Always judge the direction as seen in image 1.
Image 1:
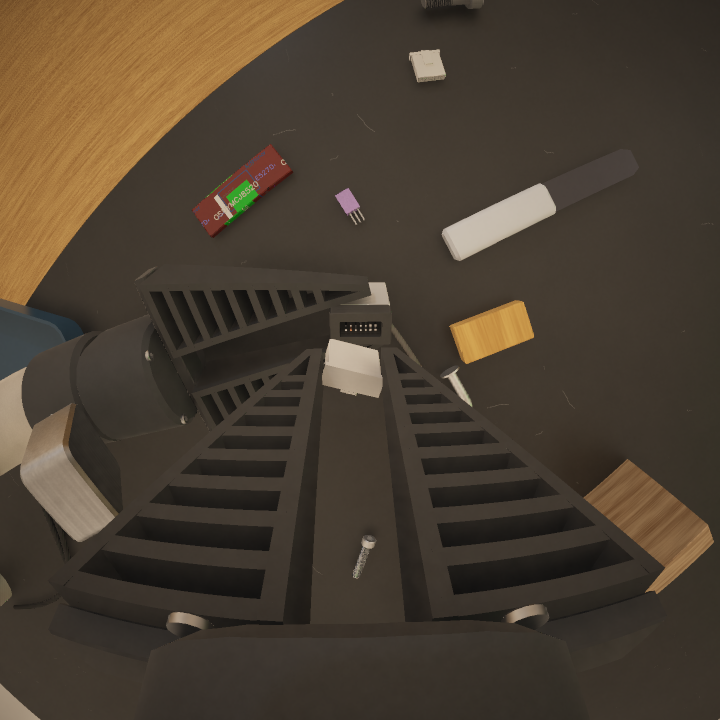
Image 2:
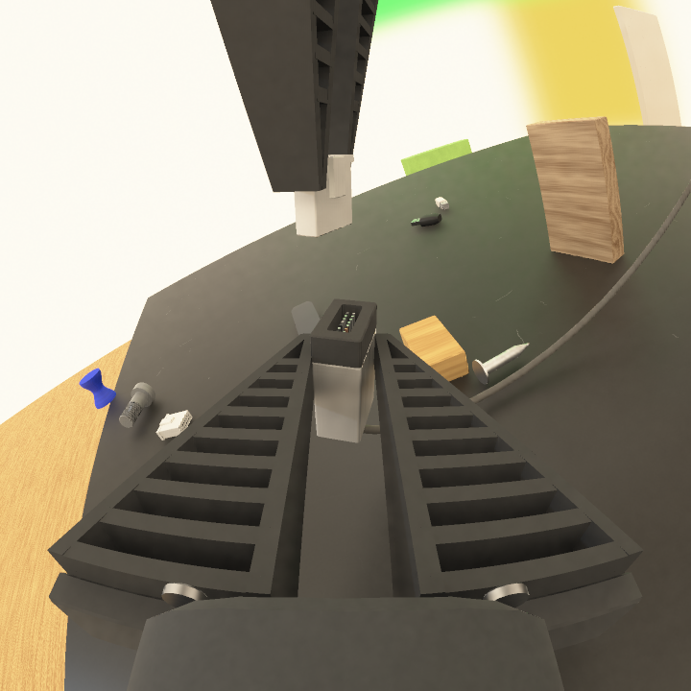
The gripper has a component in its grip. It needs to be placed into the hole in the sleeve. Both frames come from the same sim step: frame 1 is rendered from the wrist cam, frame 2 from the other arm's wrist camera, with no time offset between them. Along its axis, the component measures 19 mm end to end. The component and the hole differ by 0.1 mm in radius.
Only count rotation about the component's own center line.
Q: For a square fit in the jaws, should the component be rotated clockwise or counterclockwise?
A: counterclockwise
